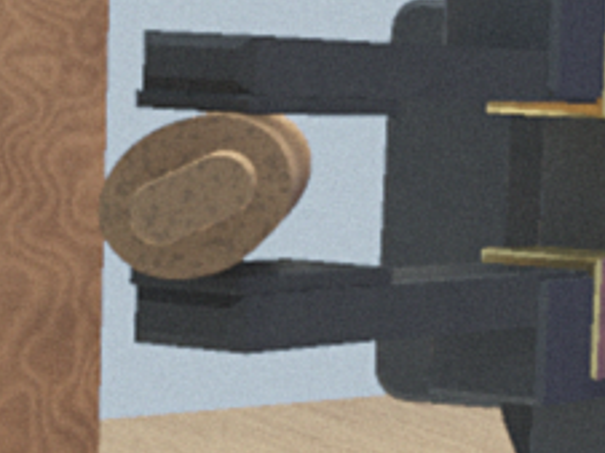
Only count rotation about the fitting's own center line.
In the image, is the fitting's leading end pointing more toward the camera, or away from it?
Toward
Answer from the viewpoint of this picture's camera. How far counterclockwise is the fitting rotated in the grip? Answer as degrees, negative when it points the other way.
28
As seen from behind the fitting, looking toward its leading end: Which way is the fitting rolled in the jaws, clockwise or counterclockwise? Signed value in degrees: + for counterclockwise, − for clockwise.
-28
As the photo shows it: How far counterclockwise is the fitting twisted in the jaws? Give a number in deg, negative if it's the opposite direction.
28
